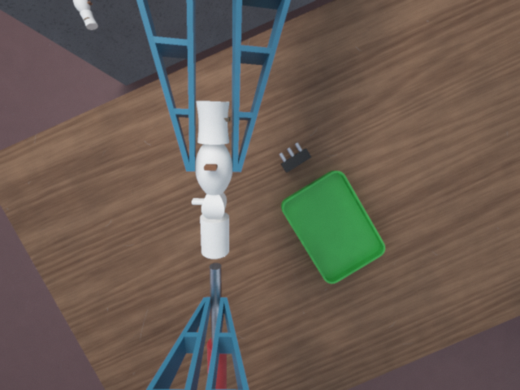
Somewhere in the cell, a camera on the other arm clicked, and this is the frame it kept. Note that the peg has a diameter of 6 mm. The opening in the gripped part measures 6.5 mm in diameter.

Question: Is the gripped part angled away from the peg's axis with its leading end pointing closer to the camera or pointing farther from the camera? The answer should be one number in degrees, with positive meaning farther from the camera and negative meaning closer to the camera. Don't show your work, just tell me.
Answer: 0
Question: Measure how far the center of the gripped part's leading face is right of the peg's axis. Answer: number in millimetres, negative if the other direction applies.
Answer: 0.1
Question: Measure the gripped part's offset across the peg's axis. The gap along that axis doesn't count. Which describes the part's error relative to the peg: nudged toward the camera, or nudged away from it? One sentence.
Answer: It's nudged toward the camera.
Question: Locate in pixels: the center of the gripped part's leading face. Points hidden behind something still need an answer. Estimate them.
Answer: [215, 251]
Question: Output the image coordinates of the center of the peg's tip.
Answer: [215, 266]
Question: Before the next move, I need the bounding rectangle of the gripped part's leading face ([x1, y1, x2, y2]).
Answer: [201, 244, 229, 259]
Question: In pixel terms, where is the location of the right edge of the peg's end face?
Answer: [221, 265]
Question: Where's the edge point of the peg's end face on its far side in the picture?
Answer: [215, 262]
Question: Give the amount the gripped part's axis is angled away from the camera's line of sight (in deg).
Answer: 58
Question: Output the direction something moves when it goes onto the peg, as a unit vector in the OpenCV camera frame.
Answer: [-0.04, 0.95, 0.31]
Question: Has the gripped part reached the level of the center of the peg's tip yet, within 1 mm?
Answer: No
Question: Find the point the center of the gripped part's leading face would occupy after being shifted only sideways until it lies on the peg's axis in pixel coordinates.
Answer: [215, 245]
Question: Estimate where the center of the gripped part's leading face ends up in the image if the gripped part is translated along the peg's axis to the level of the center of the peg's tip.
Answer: [215, 272]
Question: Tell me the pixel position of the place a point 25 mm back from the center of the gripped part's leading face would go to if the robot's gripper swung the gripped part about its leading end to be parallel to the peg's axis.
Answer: [214, 202]
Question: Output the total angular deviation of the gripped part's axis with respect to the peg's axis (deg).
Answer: 0
